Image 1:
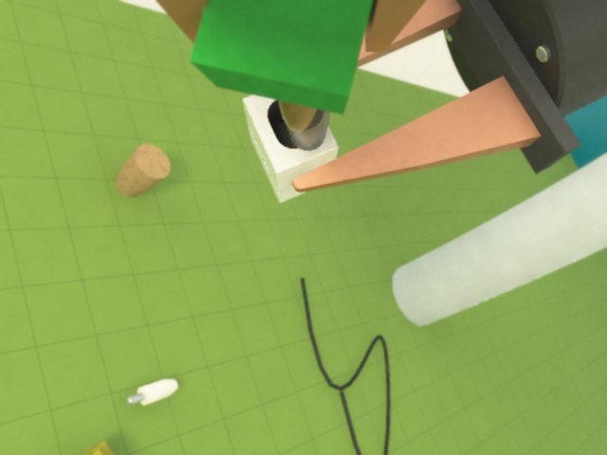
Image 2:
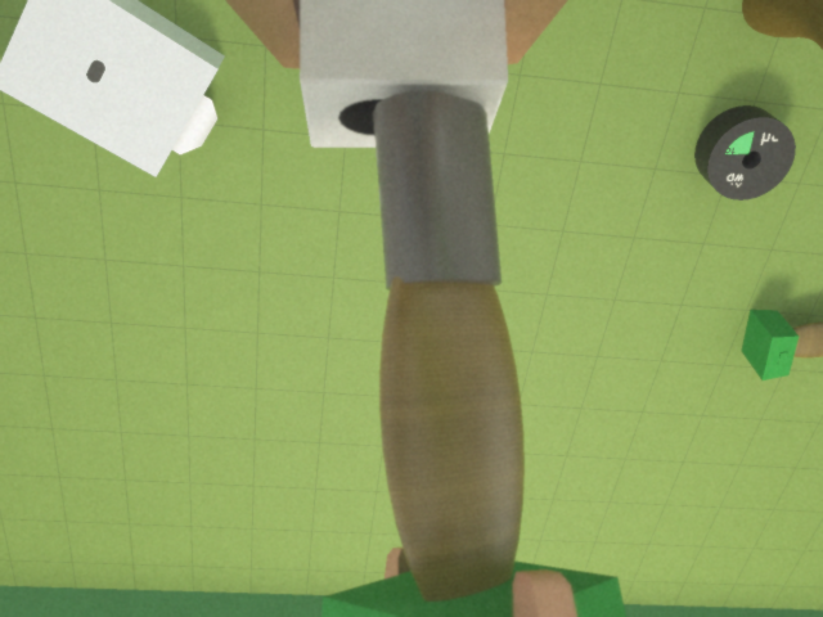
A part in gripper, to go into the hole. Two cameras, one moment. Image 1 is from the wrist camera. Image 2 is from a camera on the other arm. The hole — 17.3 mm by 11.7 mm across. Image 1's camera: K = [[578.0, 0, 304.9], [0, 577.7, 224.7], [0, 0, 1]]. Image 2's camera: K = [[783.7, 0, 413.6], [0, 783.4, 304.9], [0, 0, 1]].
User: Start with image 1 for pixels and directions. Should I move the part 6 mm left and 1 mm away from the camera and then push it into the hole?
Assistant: No. Tilt the part's tail end 4.0° right and 5.7° away from the camera, pivoting on its tip. Twist it 37.9° counterclockwise, as seen from its tail end. Then make that move, and slide it straight in.

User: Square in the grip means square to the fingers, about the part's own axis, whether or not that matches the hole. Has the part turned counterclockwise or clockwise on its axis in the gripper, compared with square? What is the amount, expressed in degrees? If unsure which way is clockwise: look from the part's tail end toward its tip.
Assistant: Clockwise, 14.9°
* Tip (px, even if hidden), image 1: [310, 125]
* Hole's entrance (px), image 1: [290, 122]
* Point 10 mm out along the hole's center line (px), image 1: [289, 109]
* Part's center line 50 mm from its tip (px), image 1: [299, 59]
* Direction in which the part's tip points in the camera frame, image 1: [0.06, 0.11, 0.99]
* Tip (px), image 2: [430, 109]
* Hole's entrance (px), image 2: [401, 118]
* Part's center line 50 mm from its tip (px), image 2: [462, 497]
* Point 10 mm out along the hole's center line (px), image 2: [402, 187]
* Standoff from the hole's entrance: 1 mm
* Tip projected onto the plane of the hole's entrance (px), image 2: [430, 101]
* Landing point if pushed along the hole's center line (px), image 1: [310, 126]
